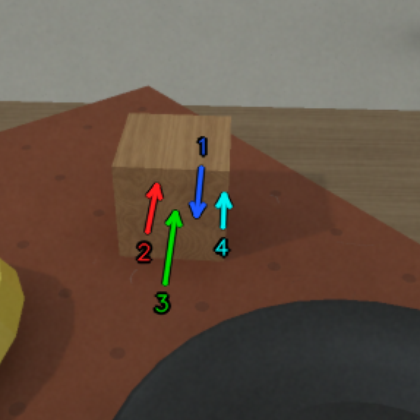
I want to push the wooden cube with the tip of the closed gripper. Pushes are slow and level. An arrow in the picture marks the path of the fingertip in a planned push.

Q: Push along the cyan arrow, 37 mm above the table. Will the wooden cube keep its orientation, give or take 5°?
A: No.

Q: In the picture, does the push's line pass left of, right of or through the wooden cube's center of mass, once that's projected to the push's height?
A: Right of it

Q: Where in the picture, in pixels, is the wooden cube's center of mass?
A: [175, 185]

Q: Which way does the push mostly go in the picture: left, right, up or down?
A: up

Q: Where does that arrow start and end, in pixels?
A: From [223, 227] to [224, 194]
